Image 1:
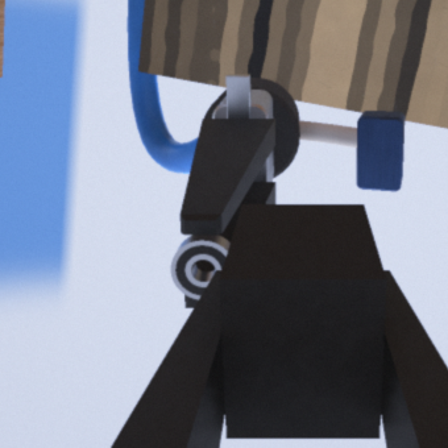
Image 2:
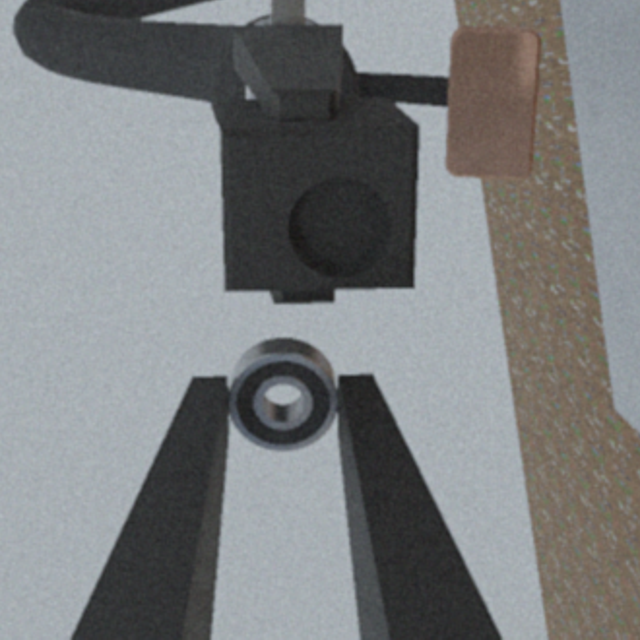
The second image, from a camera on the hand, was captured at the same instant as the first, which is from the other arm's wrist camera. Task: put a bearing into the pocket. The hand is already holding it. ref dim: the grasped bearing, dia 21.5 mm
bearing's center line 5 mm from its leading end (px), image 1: (205, 263)
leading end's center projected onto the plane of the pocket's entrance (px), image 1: (196, 289)

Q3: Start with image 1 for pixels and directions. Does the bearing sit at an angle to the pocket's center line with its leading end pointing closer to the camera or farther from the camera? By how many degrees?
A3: 1° closer
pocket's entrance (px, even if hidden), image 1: (292, 252)
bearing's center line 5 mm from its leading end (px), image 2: (283, 399)
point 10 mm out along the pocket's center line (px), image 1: (292, 237)
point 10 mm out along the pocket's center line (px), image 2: (345, 243)
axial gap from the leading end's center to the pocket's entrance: 11.3 mm
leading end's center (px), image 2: (283, 386)
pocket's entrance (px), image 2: (340, 228)
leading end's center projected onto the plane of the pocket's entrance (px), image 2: (281, 359)
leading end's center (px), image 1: (203, 270)

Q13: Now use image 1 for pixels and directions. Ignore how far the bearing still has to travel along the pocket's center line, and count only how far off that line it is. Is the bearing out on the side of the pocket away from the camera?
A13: Yes

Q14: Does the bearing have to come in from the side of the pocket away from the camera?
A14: Yes
